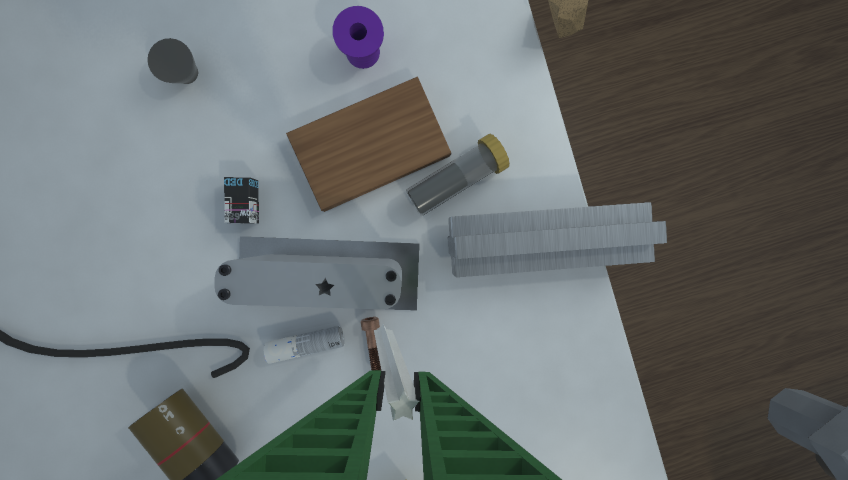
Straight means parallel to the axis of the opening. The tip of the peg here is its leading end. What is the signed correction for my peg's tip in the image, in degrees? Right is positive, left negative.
7.5°
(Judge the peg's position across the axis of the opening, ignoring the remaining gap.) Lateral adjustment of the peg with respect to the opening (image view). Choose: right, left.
Left
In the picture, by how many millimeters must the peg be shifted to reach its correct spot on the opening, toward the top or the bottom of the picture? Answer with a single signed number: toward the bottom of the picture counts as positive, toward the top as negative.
-23.2 mm
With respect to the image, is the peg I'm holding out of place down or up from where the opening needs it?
down
